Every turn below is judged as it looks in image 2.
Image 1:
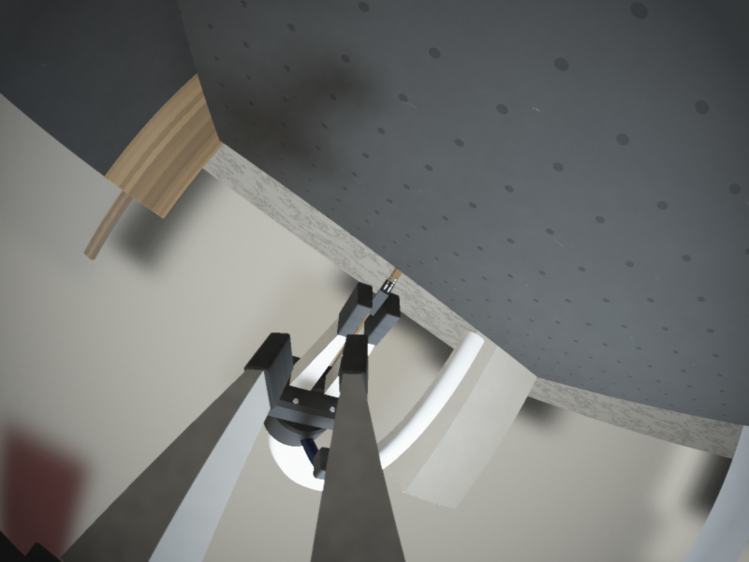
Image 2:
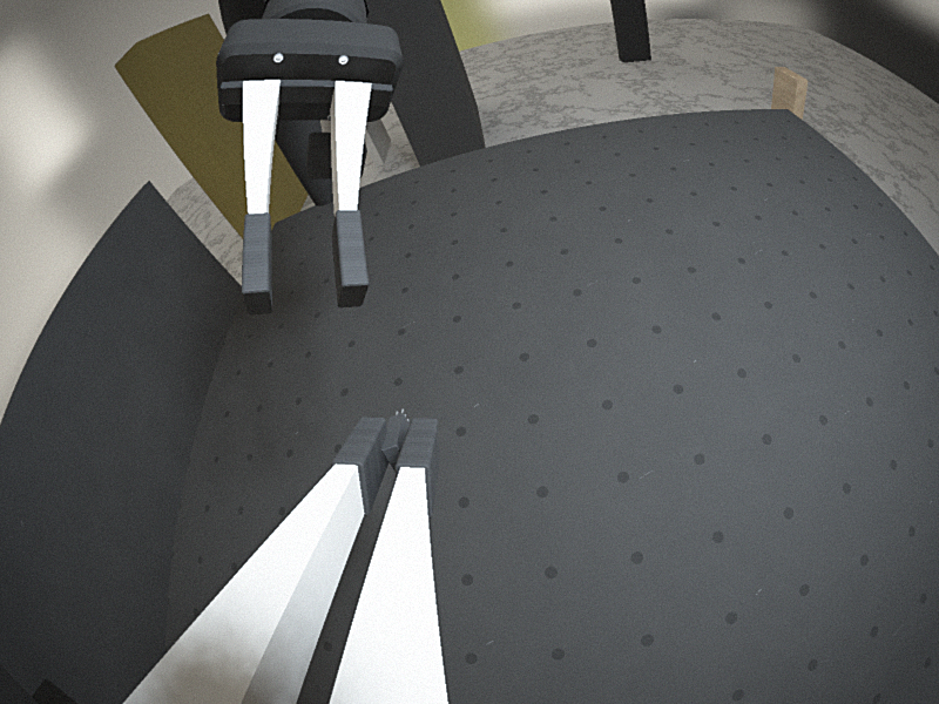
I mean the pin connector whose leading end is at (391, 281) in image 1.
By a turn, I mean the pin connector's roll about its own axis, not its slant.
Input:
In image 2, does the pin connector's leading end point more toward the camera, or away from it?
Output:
Away

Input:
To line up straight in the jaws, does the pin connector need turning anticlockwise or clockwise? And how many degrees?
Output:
Clockwise, 22 degrees
